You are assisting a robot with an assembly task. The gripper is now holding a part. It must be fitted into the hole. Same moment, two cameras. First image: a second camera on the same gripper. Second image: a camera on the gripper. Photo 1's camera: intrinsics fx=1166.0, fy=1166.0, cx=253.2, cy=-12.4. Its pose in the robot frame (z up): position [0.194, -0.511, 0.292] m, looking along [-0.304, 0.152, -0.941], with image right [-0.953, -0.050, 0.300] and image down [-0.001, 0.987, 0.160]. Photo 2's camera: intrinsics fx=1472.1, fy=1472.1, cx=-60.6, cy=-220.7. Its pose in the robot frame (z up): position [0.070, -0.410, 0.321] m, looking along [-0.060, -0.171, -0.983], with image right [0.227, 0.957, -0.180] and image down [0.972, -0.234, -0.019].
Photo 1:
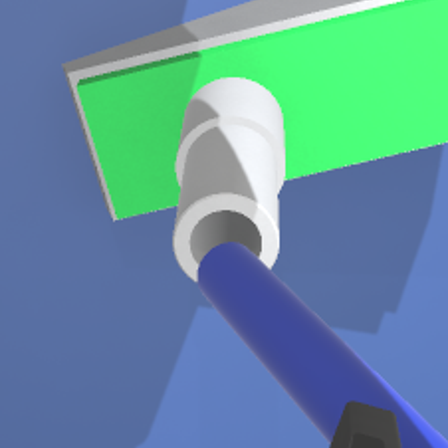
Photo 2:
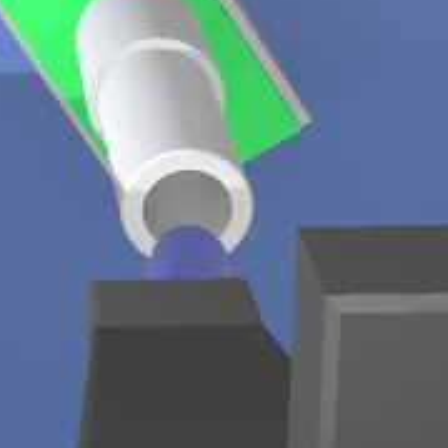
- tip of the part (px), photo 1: (226, 272)
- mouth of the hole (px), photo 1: (225, 243)
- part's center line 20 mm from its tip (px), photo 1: (269, 318)
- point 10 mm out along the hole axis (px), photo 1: (224, 268)
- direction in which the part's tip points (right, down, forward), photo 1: [-0.37, -0.15, 0.91]
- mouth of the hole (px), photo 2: (187, 210)
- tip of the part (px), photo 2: (189, 265)
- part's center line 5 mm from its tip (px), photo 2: (188, 273)
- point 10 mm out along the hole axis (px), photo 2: (197, 246)
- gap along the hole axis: 15.0 mm
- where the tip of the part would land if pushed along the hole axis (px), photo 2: (174, 210)
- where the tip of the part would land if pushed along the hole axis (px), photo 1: (229, 234)
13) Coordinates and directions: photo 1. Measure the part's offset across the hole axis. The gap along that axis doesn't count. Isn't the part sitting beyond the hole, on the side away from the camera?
No
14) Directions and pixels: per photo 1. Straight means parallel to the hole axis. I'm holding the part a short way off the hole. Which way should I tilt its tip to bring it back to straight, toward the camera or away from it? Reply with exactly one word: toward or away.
toward
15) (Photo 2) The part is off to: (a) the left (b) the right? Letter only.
a
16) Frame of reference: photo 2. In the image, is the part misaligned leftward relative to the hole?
Yes
